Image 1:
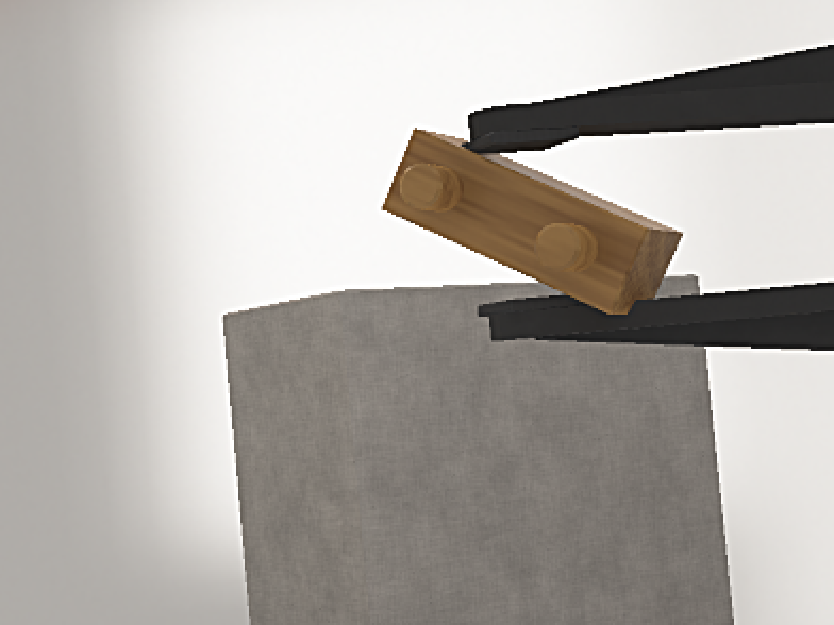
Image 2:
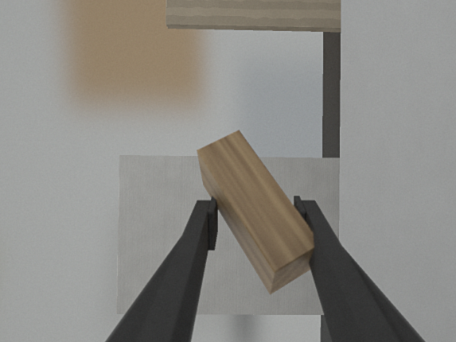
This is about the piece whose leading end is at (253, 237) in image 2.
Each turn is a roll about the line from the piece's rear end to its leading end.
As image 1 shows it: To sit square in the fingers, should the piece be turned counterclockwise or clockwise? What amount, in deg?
counterclockwise, 31°

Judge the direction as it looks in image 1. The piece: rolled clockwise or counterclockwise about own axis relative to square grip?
clockwise

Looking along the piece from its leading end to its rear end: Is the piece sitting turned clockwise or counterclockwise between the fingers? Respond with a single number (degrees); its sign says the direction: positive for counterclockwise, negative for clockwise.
-31
